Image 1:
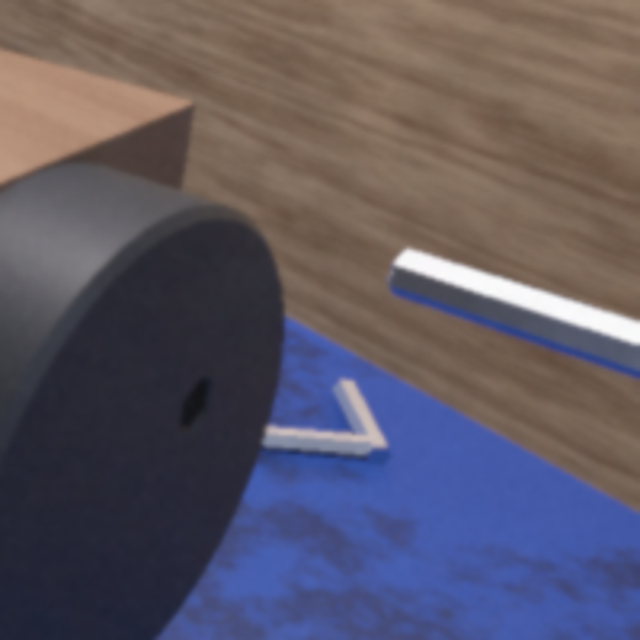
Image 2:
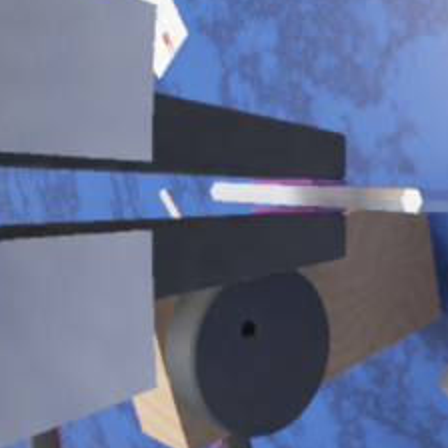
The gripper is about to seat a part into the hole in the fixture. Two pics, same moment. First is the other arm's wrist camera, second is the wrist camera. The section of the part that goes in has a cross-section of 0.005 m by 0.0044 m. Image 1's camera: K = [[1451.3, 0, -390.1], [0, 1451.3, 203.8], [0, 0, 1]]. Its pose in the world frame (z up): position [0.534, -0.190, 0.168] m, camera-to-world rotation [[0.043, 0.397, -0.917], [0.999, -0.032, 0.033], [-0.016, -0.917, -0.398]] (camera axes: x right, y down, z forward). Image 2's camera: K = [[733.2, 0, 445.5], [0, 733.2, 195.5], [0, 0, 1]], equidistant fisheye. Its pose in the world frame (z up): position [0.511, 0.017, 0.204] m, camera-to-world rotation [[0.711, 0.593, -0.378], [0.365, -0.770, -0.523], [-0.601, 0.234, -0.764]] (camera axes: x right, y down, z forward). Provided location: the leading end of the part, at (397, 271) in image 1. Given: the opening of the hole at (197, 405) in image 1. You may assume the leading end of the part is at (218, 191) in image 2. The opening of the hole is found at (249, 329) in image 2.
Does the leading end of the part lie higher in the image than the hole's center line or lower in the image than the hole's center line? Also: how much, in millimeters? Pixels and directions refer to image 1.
19.3 mm higher
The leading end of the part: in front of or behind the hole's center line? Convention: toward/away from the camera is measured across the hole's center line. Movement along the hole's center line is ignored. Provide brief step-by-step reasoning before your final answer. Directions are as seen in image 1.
Image 1: leading end at (397, 271), hole at (197, 405)
Image 2: leading end at (218, 191), hole at (249, 329)
Let g be the gap along the axis, d the offset away from image 1's camera, and s the offset downward in image 1
s ≈ -19.3 mm
In image 1 it looks 12.7 mm out along the axis: 0.92 g + 0.38 d + 0.03 s = 12.7
In image 2 it looks -32.7 mm across the axis (down is positive): -1.0 d - 0.06 s = -32.7
Solving: g = 0.4 mm, d = 33.9 mm
So: Behind
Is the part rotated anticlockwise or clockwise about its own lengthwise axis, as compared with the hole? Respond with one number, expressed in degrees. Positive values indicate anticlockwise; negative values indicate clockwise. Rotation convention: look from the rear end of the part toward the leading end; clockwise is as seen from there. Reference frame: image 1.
-14
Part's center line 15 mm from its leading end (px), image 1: (549, 322)
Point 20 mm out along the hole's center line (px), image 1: (420, 501)
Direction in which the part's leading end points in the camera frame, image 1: [-0.62, -0.30, 0.72]
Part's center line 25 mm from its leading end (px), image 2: (277, 194)
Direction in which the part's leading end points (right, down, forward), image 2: [-0.79, -0.03, 0.61]
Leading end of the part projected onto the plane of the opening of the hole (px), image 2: (217, 191)
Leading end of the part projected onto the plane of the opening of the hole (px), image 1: (395, 271)
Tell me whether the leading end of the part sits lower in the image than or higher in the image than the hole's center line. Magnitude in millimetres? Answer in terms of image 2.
35.4 mm higher
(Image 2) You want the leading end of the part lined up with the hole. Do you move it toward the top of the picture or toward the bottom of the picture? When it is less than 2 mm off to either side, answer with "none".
Down
